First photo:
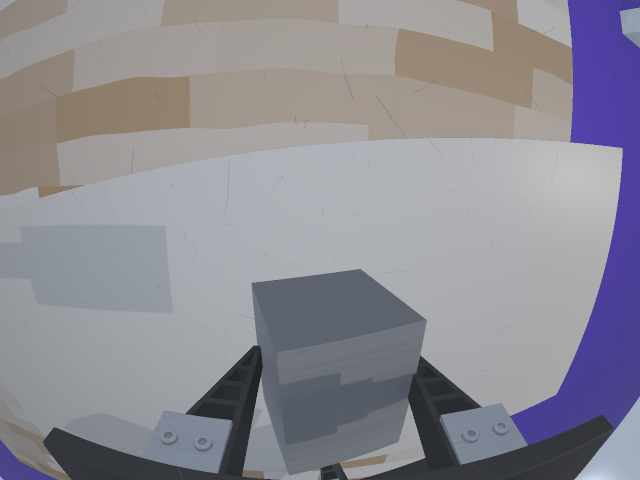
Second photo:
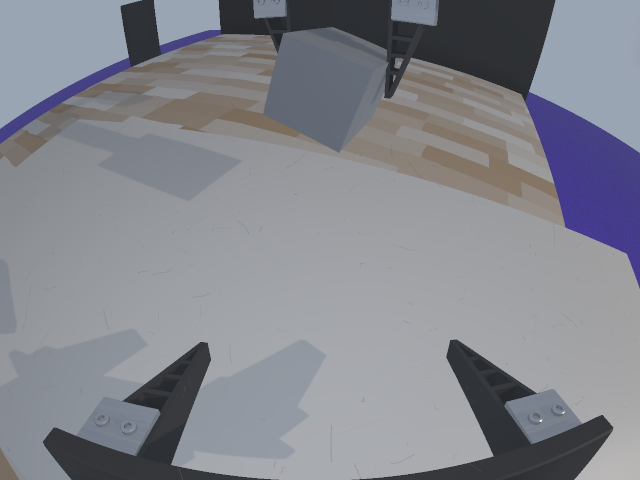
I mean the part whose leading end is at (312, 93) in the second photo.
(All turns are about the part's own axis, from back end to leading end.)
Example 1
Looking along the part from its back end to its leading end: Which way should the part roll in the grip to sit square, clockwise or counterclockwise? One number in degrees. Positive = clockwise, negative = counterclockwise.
19
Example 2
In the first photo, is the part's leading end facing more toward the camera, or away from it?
Away
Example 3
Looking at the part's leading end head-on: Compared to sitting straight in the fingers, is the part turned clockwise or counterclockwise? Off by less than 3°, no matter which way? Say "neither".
Clockwise
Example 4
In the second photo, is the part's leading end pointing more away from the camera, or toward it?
Toward
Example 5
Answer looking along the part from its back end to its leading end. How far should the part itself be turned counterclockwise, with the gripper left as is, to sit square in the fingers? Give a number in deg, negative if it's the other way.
-19
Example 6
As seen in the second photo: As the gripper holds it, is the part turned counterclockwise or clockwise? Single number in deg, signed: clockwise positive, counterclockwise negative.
19
